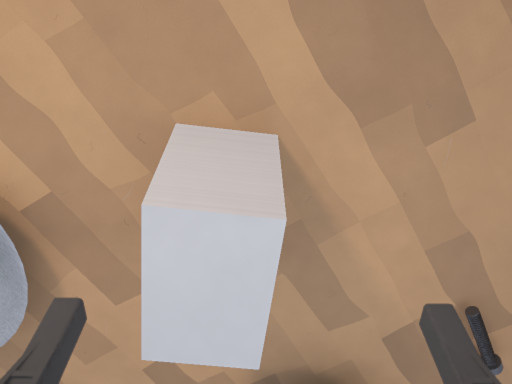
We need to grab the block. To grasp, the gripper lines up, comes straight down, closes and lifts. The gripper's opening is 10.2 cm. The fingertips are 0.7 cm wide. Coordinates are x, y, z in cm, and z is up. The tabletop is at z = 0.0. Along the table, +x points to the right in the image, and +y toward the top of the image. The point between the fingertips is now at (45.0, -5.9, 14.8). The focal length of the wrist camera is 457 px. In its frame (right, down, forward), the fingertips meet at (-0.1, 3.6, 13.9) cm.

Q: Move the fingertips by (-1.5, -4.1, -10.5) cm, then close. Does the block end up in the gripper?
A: Yes.

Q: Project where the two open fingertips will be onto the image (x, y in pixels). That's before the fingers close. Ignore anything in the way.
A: (133, 227) and (320, 230)

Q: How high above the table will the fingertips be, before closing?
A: 4.4 cm

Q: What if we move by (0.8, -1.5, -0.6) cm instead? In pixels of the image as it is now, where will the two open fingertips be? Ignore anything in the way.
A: (123, 330) and (430, 335)

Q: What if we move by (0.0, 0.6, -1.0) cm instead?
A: (93, 271) and (414, 276)

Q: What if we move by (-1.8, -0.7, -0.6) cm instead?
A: (39, 311) and (356, 316)

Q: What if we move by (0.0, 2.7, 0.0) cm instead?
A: (67, 235) and (438, 242)

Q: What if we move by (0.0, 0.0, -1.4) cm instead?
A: (99, 278) and (407, 283)

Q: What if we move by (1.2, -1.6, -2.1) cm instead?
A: (145, 300) and (426, 304)
